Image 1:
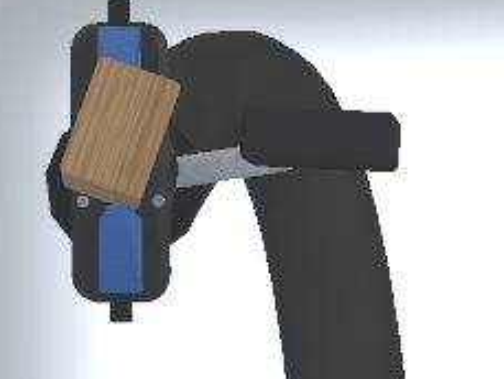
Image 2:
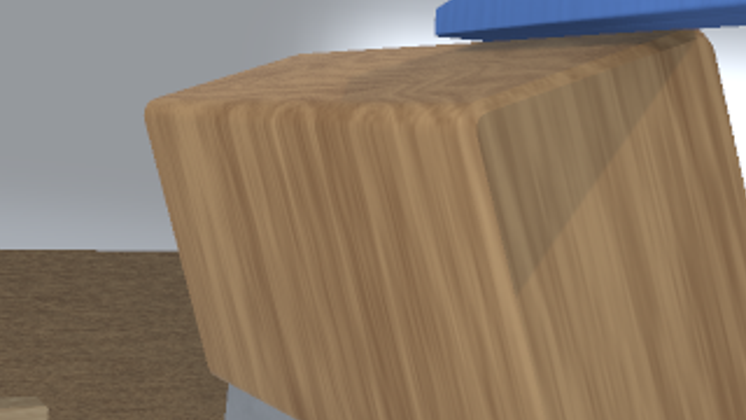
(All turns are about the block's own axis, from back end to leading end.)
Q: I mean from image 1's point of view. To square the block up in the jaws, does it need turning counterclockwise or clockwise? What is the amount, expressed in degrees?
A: 20° counterclockwise
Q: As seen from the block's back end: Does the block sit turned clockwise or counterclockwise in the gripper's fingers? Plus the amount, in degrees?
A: 20° counterclockwise
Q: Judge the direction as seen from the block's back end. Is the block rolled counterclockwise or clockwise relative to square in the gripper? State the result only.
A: Counterclockwise
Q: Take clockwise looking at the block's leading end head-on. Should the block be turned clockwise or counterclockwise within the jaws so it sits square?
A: Counterclockwise
